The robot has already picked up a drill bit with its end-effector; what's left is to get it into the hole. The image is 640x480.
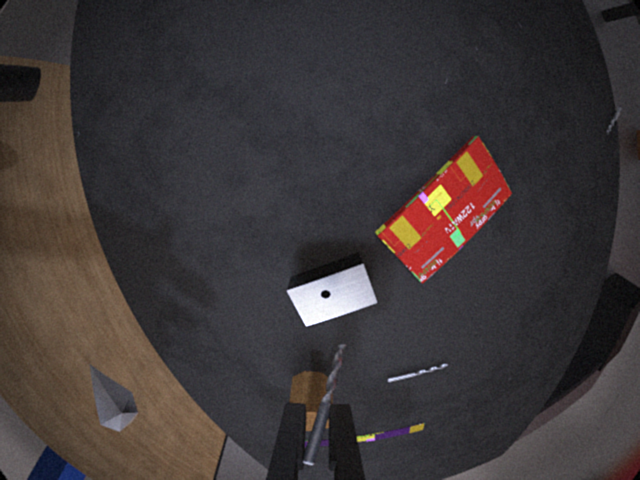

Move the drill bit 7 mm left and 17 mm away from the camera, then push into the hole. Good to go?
Not yet. That move goes the wrong way. Swing the drill bit's back end 14° right and 5° towards the camera, pivoting on its leading end. Move the drill bit 7 mm left and 17 mm towards the camera. Then push it straight in.
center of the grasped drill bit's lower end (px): [341, 345]
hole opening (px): [325, 294]
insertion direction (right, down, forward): [0.01, -0.33, 0.94]
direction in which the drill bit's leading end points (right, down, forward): [0.25, -0.42, 0.87]
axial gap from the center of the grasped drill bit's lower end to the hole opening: 25 mm
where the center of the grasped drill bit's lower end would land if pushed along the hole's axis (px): [339, 317]
